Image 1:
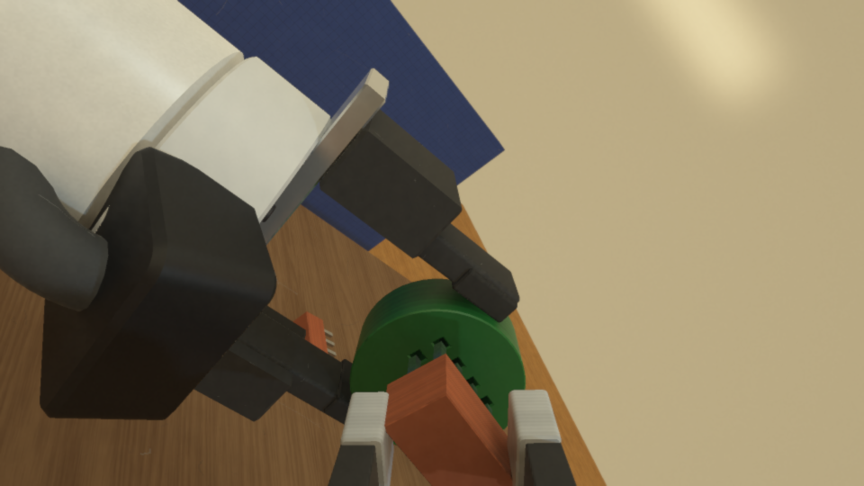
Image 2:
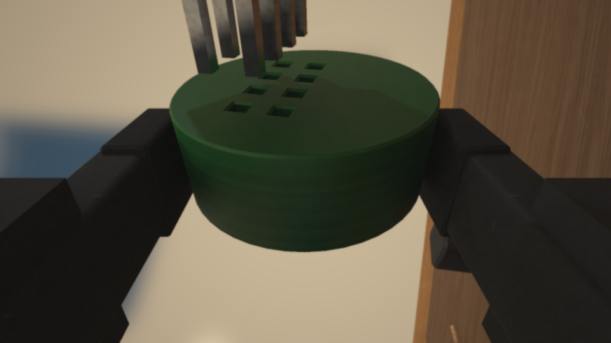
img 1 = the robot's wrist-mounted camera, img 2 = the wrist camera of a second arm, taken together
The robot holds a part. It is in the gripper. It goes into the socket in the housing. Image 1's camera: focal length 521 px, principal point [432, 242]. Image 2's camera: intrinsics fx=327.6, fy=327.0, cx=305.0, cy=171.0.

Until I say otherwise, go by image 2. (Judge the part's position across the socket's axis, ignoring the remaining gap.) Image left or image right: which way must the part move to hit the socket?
Image right
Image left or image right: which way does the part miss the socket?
Image left
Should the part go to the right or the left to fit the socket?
It should go to the right.
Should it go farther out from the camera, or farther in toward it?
Farther out from the camera, 3 mm.
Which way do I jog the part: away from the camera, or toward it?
away
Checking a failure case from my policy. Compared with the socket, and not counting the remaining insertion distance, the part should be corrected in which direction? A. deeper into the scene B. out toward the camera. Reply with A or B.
A
